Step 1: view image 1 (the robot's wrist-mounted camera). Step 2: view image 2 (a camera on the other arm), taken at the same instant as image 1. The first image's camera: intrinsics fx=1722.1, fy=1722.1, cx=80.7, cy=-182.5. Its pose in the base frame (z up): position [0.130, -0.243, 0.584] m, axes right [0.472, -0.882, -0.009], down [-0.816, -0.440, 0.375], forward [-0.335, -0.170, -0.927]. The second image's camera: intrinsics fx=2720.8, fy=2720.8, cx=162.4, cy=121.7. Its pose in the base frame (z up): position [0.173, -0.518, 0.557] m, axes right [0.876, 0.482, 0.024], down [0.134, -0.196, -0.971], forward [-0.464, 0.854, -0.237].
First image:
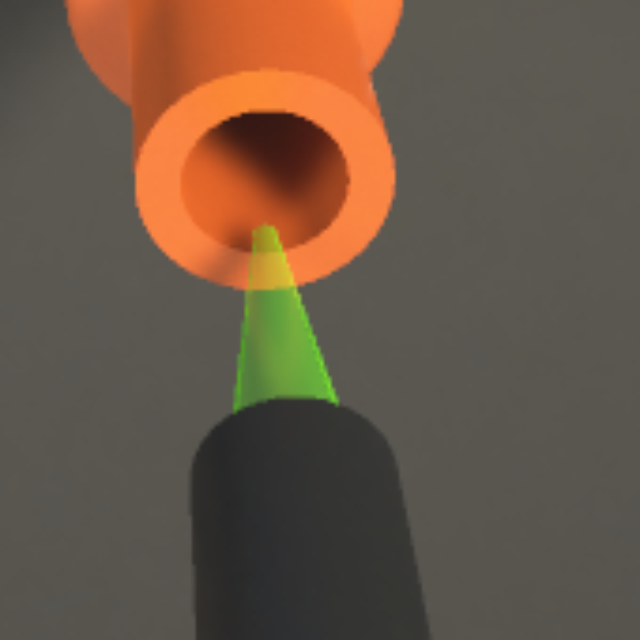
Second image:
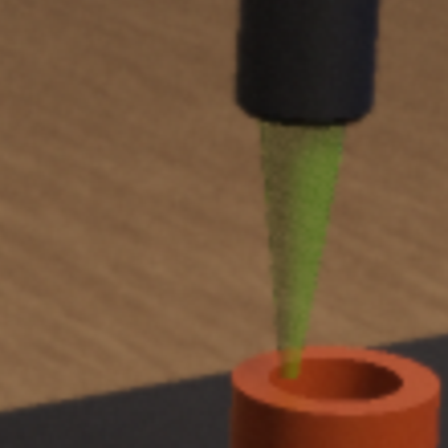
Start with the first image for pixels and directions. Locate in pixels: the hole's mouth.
[264, 183]
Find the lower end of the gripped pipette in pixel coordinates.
[265, 233]
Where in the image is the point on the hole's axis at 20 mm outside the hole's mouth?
[291, 354]
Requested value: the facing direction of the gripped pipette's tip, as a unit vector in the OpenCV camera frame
[0.03, -0.36, 0.93]
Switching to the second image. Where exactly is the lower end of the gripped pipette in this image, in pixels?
[288, 376]
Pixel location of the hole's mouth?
[335, 379]
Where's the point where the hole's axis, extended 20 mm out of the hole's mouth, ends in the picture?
[343, 179]
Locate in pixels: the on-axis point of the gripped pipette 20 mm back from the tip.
[299, 175]
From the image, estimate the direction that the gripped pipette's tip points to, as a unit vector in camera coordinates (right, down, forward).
[-0.04, 0.98, 0.21]
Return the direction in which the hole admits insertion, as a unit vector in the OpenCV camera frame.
[-0.02, 0.97, 0.24]
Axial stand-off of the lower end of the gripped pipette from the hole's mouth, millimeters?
0.2 mm
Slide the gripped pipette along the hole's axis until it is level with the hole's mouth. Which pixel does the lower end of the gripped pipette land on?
[288, 378]
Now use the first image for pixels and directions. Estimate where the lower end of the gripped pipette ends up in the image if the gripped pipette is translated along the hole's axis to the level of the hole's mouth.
[264, 232]
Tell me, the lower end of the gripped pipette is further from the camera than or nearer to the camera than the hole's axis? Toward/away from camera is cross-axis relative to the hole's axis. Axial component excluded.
further
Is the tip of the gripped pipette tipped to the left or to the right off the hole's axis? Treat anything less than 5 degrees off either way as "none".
none
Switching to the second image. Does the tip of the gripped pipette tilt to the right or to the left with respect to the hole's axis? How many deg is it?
left, 1 degree
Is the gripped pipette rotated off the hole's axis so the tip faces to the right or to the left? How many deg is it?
left, 1 degree
